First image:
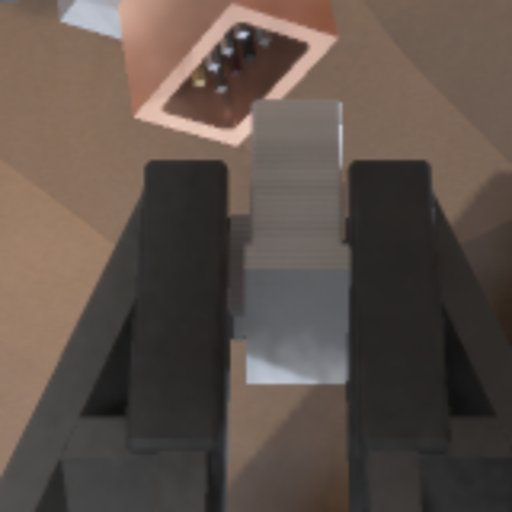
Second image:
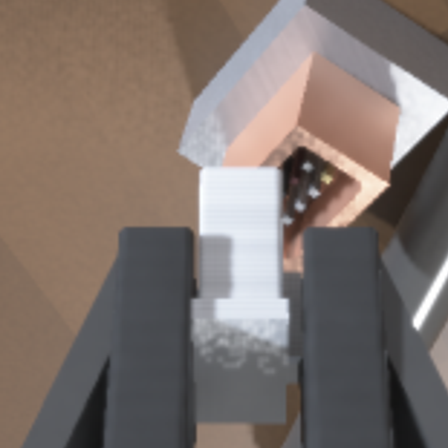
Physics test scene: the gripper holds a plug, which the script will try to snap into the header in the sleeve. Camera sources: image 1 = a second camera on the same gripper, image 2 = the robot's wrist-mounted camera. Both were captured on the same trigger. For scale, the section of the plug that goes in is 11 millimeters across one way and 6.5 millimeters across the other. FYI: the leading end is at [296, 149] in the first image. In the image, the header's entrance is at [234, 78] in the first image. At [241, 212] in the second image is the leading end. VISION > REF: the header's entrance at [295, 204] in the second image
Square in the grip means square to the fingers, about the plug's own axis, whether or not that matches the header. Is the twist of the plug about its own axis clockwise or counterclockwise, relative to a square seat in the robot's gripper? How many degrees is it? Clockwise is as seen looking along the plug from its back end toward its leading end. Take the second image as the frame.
0 degrees
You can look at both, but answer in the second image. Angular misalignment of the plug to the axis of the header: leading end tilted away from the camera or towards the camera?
Towards
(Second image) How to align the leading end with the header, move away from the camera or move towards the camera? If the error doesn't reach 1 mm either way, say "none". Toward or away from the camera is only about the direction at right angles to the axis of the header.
Away
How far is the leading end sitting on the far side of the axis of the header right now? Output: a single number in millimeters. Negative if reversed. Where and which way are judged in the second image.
-2.1
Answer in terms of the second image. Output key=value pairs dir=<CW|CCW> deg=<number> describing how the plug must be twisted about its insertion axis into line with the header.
dir=CW deg=33
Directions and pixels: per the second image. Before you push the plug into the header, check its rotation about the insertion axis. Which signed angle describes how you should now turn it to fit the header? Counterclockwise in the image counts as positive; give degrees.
-33°
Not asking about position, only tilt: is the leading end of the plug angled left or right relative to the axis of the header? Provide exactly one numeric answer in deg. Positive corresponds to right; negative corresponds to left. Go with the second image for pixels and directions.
-10
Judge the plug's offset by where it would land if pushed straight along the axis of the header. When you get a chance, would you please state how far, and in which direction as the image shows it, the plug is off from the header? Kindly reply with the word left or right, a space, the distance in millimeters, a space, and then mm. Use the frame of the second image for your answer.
left 4.2 mm
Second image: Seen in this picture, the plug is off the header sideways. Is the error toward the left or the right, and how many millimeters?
Toward the left, 4.2 mm
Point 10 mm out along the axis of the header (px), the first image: [254, 185]
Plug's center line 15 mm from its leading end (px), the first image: [296, 305]
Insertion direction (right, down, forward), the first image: [-0.16, -0.77, 0.62]
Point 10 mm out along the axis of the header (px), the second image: [278, 280]
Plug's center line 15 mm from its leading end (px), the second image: [240, 353]
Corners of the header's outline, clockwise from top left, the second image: [300, 143], [366, 185], [290, 263], [226, 223]
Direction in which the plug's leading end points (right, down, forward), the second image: [0.00, -0.70, 0.72]
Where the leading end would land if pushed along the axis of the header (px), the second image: [251, 174]
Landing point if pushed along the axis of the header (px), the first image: [284, 95]
